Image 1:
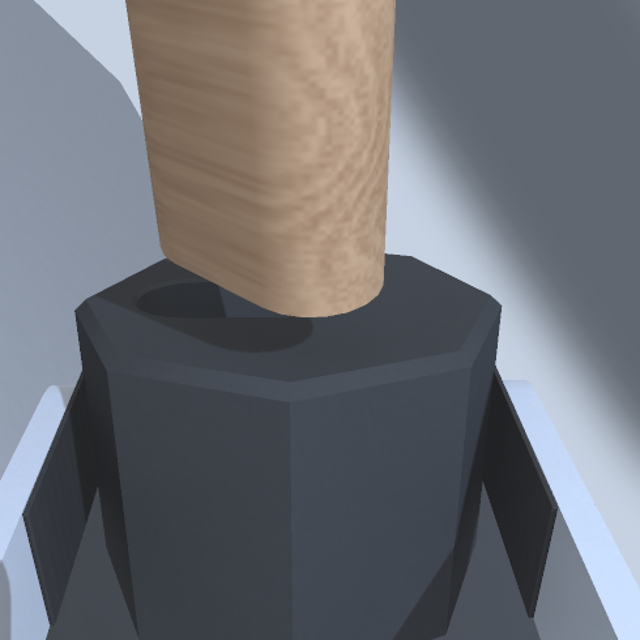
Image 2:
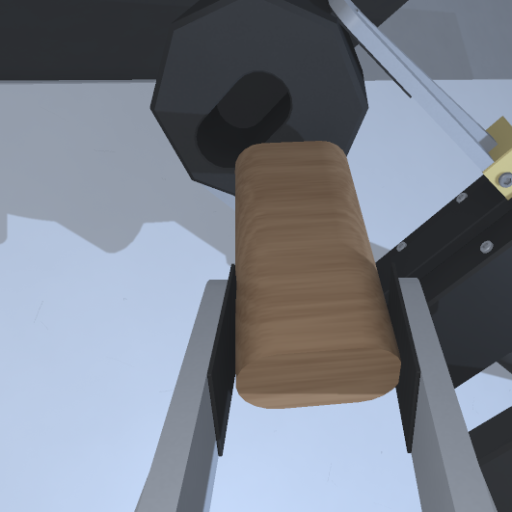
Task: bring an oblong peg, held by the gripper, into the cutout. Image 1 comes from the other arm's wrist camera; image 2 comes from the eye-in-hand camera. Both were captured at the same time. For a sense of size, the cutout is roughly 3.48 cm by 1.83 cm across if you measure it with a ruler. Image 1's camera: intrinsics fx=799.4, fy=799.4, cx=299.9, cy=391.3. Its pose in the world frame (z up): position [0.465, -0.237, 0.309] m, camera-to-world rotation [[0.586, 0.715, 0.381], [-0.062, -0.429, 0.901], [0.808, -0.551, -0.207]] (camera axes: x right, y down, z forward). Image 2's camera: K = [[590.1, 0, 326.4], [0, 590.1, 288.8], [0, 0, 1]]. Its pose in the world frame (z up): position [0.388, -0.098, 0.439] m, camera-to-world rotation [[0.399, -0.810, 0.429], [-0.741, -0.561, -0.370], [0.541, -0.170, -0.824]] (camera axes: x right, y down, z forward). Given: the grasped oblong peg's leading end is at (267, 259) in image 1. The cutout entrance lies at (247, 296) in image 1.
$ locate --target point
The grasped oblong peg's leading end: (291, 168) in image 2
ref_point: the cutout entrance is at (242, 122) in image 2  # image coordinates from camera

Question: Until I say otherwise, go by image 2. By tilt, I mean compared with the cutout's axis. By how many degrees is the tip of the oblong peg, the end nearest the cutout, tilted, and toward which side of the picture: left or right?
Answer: 9.4° to the left
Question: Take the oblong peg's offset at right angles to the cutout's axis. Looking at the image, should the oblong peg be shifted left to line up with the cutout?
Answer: Yes
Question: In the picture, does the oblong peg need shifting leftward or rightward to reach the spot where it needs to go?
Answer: It needs shifting leftward.
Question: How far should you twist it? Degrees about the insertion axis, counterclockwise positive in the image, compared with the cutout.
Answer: +45.7
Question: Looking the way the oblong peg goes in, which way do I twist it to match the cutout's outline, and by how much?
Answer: Counterclockwise, 45.7°
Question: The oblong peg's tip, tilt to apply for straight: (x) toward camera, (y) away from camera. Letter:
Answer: y
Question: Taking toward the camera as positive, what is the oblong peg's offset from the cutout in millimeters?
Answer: -5.2 mm
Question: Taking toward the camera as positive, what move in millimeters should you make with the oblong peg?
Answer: 5.2 mm
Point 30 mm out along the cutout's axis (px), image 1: (240, 92)
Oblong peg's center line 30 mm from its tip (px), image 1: (253, 10)
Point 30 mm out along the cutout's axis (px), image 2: (228, 159)
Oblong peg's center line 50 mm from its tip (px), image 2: (306, 278)
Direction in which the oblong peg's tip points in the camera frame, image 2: [-0.11, -0.68, 0.73]
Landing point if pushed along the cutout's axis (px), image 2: (293, 154)
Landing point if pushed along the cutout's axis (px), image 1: (268, 338)
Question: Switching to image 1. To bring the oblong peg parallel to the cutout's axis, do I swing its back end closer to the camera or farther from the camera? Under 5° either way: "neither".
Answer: Farther
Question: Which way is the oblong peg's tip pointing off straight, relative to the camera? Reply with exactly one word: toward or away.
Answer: away
